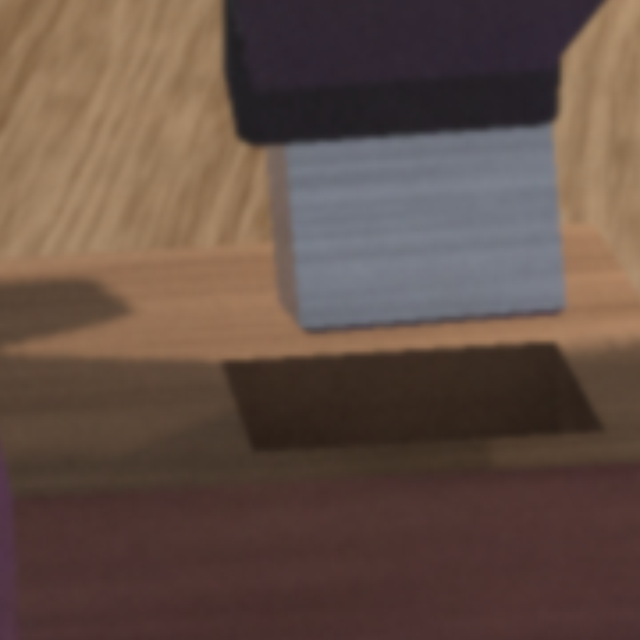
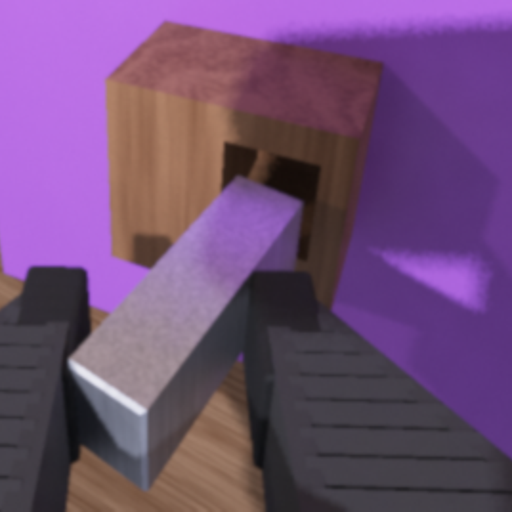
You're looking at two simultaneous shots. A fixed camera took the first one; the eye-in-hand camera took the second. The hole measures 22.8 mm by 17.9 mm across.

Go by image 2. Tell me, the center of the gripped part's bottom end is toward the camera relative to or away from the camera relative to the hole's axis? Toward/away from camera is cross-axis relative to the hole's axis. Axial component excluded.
toward

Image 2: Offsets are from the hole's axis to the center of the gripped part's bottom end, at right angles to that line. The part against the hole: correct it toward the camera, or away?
away

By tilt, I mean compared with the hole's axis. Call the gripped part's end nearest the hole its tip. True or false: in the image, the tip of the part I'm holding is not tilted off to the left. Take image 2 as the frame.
True

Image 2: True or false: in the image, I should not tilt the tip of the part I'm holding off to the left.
False

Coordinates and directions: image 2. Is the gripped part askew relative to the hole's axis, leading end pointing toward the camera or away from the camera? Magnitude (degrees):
toward, 4 degrees

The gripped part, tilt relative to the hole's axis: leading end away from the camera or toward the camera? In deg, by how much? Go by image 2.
toward, 4 degrees
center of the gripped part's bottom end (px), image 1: [419, 313]
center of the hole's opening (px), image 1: [407, 395]
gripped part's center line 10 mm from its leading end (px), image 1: [408, 161]
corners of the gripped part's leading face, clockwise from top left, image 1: [287, 310], [527, 292], [556, 315], [308, 334]
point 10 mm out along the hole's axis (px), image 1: [403, 251]
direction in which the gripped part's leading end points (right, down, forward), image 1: [0.08, 1.00, 0.03]
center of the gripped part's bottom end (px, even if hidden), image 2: [267, 224]
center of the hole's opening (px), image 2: [266, 202]
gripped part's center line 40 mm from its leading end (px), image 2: [133, 394]
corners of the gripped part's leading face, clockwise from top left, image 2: [242, 177], [301, 201], [292, 270], [237, 244]
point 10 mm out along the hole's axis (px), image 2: [250, 237]
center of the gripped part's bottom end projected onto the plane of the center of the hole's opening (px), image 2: [276, 202]
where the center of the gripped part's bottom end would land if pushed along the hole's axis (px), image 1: [422, 404]

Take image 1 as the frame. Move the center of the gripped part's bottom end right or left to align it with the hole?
left
